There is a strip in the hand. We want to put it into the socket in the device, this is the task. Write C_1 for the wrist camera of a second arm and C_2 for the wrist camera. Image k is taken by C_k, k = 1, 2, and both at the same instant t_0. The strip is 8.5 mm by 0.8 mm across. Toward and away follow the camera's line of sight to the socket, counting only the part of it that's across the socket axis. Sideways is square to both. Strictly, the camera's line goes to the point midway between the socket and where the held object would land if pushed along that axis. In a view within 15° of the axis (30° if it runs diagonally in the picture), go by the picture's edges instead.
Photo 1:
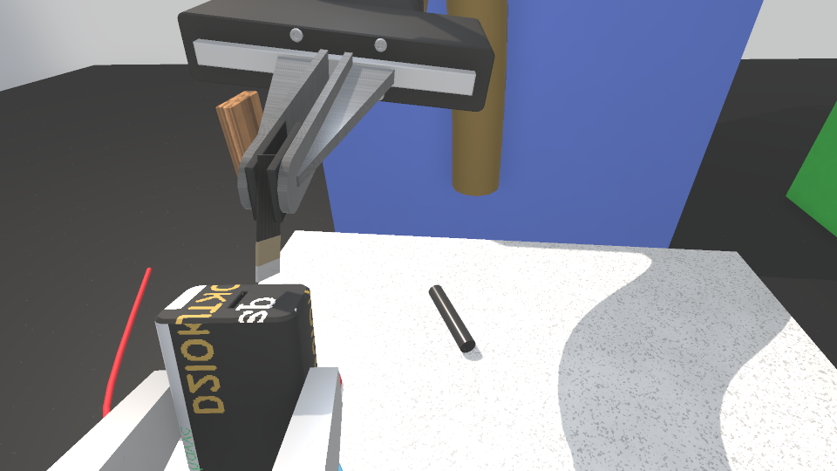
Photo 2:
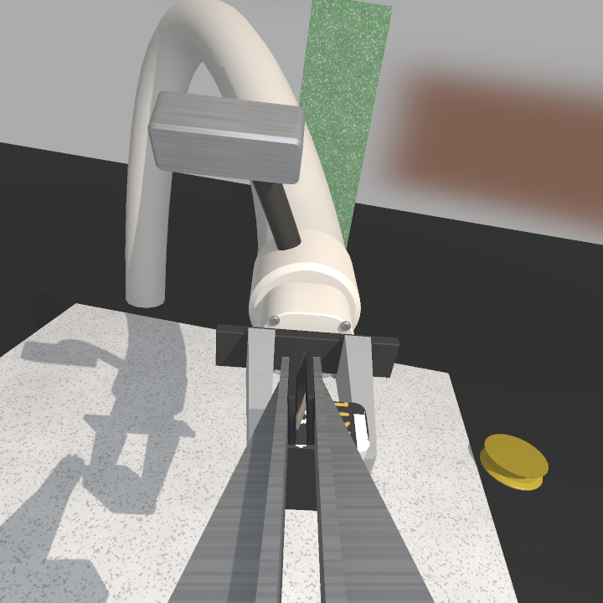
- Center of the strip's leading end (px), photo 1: (267, 277)
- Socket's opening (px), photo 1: (238, 299)
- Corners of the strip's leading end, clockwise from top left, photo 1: (255, 281), (277, 272), (279, 272), (258, 282)
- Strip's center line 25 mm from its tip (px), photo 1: (269, 176)
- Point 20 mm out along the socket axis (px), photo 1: (226, 221)
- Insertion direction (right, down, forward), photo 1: [0.01, 0.95, 0.31]
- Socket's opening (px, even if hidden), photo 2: (320, 423)
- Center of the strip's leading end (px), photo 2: (301, 418)
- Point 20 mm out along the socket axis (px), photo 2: (329, 386)
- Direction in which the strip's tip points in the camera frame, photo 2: [0.00, 0.69, 0.72]
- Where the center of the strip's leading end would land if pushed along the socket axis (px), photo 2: (299, 427)
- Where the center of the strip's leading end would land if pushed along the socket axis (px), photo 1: (270, 295)
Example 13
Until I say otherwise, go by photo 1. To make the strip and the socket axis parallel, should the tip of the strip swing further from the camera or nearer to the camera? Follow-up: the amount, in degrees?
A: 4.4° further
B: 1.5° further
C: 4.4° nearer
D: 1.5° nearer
B
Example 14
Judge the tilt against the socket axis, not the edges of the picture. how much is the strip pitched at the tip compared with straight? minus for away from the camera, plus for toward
+1.5°
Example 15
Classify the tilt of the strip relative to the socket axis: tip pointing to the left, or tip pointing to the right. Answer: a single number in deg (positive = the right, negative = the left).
-7.5
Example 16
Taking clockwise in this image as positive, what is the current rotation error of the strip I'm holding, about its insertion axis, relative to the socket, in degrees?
+18.5°
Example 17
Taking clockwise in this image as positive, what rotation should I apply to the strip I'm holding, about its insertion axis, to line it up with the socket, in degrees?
-18.5°
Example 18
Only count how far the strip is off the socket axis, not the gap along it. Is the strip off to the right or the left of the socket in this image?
The right
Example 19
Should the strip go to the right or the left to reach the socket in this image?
The left
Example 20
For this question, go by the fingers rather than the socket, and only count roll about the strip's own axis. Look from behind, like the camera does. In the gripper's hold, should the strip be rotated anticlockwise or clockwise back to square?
It should be rotated anticlockwise by 18.5 degrees.
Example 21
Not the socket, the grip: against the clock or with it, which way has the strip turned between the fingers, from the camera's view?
with
